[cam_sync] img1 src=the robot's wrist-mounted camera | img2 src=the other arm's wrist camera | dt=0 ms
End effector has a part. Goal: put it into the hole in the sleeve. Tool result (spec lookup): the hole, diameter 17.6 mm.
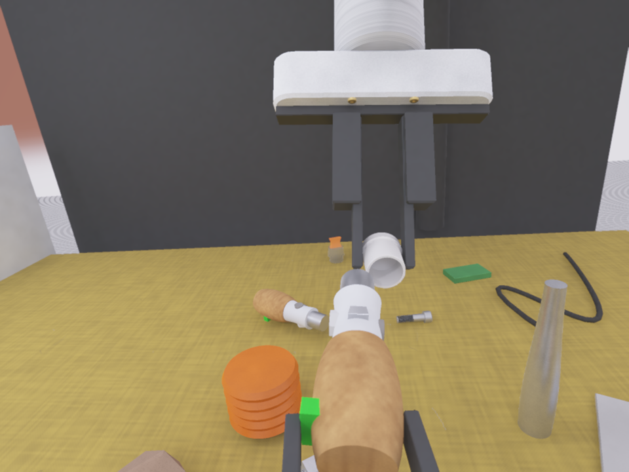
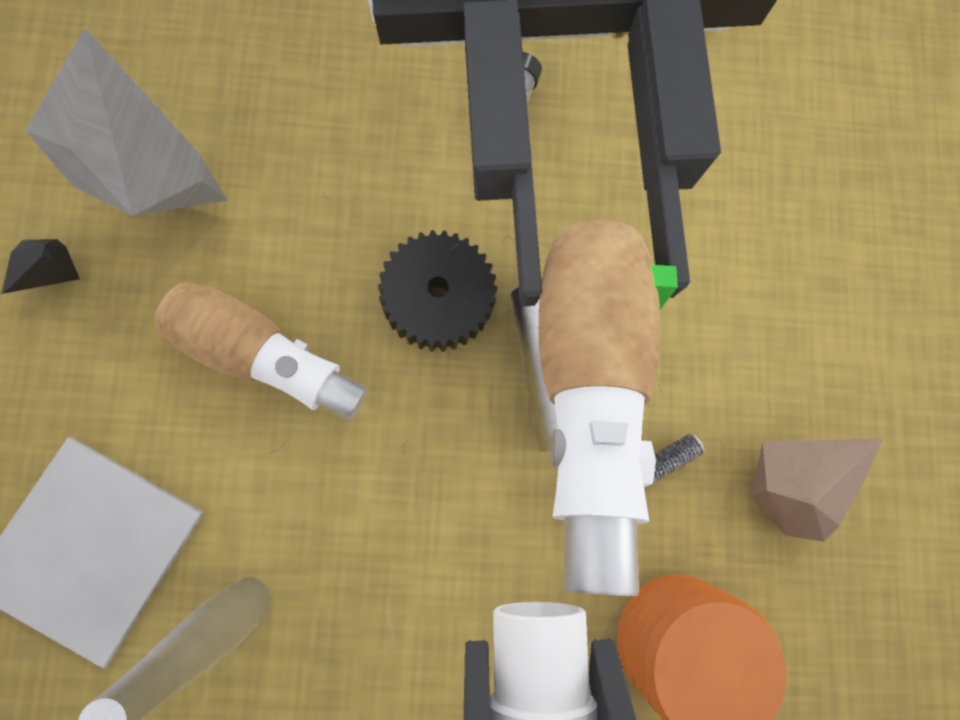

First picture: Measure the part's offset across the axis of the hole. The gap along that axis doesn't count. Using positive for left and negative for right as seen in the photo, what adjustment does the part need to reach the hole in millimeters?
-15.3 mm
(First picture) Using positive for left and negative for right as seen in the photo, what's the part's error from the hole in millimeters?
+15.3 mm
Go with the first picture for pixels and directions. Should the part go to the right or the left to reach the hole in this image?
The right
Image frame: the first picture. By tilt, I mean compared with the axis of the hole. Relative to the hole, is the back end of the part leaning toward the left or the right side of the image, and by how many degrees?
Toward the left side, 5 degrees
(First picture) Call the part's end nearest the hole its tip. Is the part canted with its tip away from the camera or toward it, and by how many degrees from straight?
Tip toward the camera, 5°
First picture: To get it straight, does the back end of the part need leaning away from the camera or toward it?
Toward the camera
